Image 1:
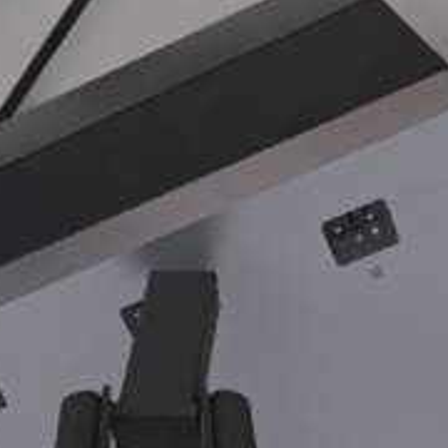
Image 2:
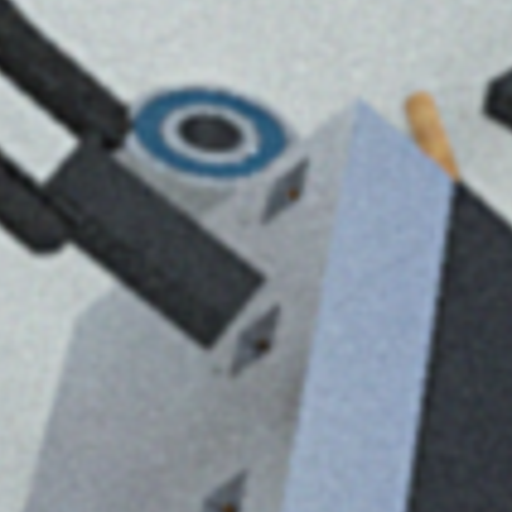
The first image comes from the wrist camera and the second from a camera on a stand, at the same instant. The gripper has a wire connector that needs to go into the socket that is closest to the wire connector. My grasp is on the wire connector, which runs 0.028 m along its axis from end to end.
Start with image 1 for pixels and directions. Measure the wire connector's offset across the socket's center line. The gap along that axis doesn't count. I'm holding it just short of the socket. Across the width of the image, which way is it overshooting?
To the right.
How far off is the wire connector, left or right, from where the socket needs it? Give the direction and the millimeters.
4.2 mm right
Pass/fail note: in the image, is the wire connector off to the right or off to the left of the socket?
Off to the right
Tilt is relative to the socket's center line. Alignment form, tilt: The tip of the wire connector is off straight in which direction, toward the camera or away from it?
The tip is off straight by 17° toward the camera.
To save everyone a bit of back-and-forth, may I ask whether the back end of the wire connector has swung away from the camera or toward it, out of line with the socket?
Away
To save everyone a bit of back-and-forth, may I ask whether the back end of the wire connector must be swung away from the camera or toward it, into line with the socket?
Toward
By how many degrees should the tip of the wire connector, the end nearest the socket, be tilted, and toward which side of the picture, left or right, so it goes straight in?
10° to the left
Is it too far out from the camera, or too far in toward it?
Too far in toward the camera, 7.9 mm.
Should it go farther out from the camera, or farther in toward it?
Farther out from the camera, 7.9 mm.
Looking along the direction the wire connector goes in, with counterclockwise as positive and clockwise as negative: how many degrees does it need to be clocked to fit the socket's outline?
20°
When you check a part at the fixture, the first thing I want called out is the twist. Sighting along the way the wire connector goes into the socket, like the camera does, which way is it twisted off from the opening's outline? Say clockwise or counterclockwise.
clockwise
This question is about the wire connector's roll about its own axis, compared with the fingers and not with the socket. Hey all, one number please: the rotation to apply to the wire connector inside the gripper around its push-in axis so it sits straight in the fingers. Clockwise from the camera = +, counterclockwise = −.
6°
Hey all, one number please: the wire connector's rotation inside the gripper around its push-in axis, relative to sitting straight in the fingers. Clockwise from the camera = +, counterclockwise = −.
-6°
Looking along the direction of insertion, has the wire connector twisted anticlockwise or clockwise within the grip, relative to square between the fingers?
anticlockwise
